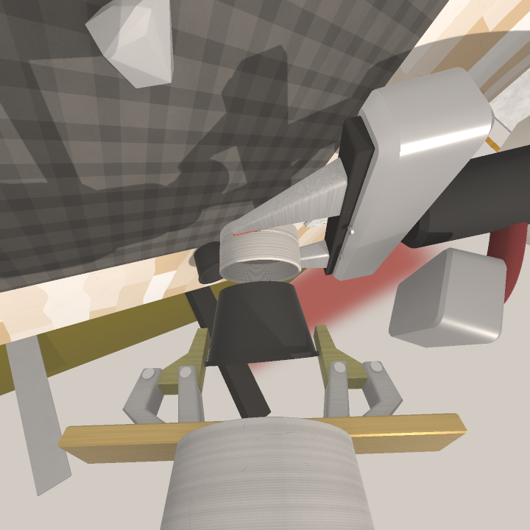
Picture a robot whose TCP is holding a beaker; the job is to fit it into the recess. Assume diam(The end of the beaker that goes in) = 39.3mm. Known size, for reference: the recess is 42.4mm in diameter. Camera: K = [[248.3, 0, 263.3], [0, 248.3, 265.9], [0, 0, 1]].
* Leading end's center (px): [257, 292]
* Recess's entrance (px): [260, 273]
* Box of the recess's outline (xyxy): [222, 259, 298, 283]
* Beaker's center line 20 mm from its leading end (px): [260, 331]
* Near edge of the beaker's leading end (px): [256, 281]
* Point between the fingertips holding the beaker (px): [262, 332]
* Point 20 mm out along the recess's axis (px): [262, 309]
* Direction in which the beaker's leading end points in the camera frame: [-0.09, -0.94, 0.33]
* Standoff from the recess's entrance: 12 mm
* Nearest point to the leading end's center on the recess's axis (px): [261, 294]
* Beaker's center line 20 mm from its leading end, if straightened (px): [258, 331]
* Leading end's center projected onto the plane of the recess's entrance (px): [256, 270]

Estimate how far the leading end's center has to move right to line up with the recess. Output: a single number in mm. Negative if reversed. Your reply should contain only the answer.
2

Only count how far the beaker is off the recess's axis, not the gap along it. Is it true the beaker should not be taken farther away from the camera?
No

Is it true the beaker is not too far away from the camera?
Yes

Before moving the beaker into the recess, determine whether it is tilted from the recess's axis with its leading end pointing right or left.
Left

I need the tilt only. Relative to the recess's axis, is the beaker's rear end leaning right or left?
Right
